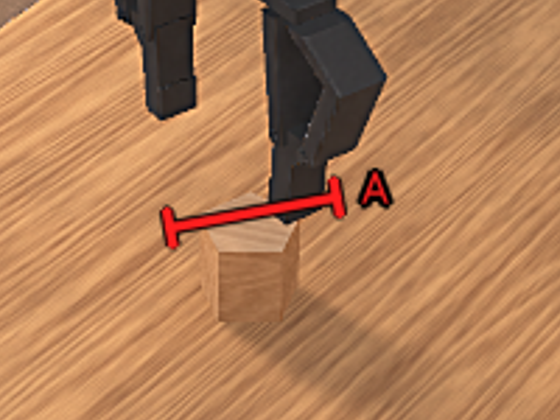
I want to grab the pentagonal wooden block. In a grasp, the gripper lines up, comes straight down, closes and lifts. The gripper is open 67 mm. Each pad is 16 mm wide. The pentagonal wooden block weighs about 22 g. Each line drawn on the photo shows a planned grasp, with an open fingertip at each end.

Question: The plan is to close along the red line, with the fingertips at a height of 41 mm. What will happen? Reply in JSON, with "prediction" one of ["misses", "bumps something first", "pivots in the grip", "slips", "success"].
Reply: {"prediction": "misses"}
